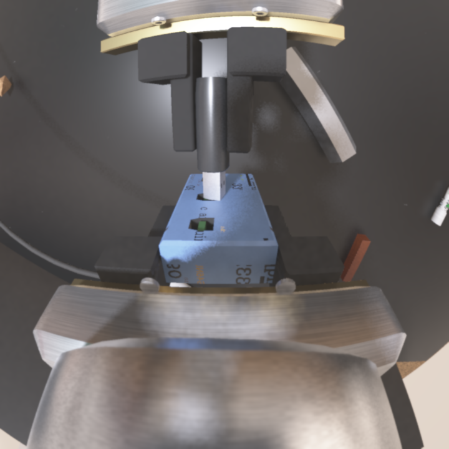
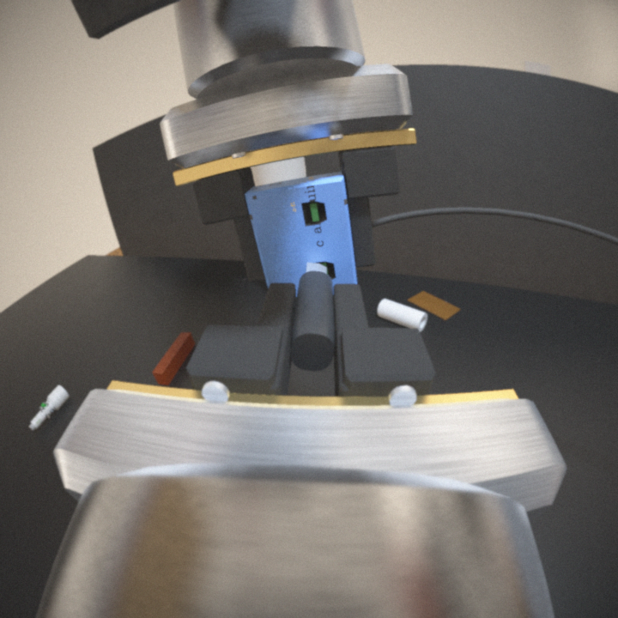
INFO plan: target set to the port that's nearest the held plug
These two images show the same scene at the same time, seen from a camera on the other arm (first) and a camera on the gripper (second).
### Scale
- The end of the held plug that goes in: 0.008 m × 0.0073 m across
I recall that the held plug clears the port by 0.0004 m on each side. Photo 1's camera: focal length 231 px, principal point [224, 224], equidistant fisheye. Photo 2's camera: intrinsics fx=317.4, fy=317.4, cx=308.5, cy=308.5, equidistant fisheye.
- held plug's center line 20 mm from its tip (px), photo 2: [314, 299]

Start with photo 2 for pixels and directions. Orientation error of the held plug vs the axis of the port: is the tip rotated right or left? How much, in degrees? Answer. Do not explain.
0 degrees

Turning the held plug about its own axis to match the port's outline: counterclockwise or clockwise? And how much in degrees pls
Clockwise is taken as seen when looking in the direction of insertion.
counterclockwise, 15 degrees

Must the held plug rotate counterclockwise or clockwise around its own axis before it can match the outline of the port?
counterclockwise
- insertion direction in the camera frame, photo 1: [0.00, 0.87, 0.49]
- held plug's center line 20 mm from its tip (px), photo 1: [213, 148]
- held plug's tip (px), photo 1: [214, 196]
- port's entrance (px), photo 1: [206, 196]

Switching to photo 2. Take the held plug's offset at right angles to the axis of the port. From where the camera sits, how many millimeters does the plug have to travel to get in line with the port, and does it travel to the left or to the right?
3.2 mm, to the right

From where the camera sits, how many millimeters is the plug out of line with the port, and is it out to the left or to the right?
3.2 mm, to the left
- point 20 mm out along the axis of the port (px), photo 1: [205, 148]
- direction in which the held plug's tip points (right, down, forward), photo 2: [0.04, -0.53, 0.85]
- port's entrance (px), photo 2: [324, 272]
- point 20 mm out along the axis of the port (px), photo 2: [324, 298]
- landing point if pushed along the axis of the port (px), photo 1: [214, 196]
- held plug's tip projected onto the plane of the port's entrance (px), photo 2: [315, 272]
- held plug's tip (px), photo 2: [315, 272]
